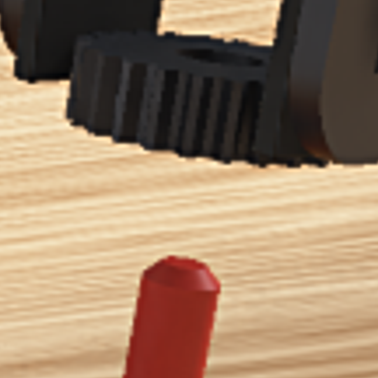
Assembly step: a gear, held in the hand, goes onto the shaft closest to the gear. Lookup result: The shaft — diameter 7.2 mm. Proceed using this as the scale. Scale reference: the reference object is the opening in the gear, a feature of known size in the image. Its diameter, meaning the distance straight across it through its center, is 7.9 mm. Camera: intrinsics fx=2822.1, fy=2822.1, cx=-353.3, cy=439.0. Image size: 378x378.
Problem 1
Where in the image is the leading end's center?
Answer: (207, 135)
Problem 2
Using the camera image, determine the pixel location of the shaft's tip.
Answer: (184, 262)
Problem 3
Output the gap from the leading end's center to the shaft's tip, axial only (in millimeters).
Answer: 12
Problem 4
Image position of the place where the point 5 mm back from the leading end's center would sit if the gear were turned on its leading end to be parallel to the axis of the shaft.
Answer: (217, 80)
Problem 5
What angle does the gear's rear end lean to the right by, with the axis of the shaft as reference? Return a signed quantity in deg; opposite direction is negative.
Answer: -1
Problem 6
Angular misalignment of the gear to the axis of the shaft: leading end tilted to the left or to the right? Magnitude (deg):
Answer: 1° right
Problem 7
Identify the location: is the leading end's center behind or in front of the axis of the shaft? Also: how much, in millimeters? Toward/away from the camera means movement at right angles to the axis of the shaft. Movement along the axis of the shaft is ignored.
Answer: 2 mm in front
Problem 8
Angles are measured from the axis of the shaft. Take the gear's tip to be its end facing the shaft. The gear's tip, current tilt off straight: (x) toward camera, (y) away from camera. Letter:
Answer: x
